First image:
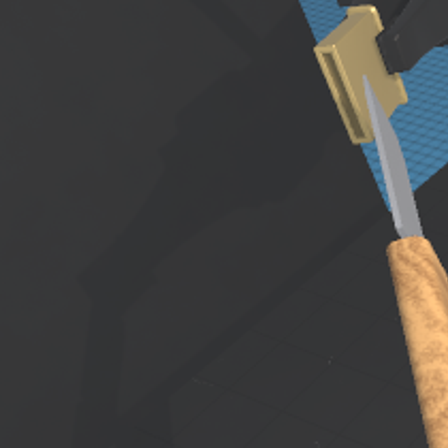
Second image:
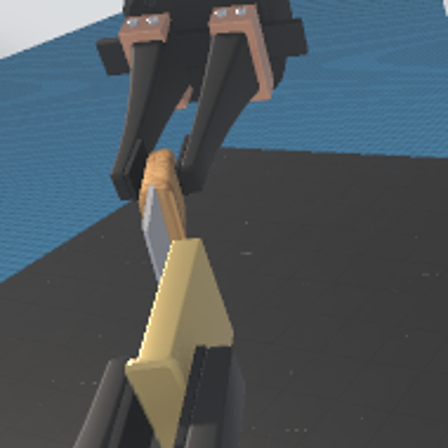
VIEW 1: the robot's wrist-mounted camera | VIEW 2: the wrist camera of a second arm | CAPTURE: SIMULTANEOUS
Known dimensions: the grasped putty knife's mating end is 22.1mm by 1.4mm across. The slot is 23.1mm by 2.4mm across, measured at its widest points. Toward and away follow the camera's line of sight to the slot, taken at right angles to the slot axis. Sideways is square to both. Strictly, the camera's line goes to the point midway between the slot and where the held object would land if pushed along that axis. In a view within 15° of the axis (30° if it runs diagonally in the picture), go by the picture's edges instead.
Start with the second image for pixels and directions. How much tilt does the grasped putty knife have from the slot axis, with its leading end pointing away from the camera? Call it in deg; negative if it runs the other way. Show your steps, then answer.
Leading end at (158, 279)
50 mm back along its center line: (162, 227)
If it were straight, that would be at (196, 153)
The difference has a component of 68.0 px away from the camera
At about 3.07 px/mm, that's 68.0 / 3.07 = 22.1 mm
Its back end leans asin(22.1 / 50) = 26° that way, so its leading end points toward the camera
So: -26

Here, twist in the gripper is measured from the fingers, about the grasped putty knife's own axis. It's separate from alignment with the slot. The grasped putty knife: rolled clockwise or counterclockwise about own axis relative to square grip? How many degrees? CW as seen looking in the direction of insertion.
Clockwise, 3°

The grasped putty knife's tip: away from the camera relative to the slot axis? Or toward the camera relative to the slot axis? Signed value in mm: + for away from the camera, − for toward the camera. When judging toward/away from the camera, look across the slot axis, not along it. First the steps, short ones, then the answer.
The second image: leading end at (158, 279), slot at (204, 288)
The first image: leading end at (380, 108), slot at (343, 97)
Let g be the gap along the axis, d the offset away from the second image's camera, and s the offset to the right in the second image
s ≈ -9.3 mm
In the second image it looks 0.0 mm out along the axis: 0.67 g - 0.74 d - 0.03 s = 0.0
In the first image it looks 7.9 mm across the axis (right is positive): 0.99 d - 0.16 s = 7.9
Solving: g = 6.7 mm, d = 6.5 mm
So: +6.5

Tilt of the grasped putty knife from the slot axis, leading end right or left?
Right

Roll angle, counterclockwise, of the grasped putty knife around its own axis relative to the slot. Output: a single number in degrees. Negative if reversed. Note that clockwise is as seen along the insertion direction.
0

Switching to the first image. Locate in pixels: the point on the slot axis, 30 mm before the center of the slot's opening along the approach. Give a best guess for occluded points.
(304, 141)

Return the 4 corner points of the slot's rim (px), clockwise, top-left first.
(321, 54), (330, 53), (364, 137), (355, 138)

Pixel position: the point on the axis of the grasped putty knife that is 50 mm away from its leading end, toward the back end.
(414, 247)

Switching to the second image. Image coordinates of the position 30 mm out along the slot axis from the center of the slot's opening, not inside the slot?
(224, 203)

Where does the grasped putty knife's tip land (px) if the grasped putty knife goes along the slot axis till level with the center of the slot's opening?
(152, 300)

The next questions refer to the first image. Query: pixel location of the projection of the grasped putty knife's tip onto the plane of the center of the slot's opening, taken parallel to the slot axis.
(387, 98)

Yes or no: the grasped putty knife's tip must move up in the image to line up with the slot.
Yes
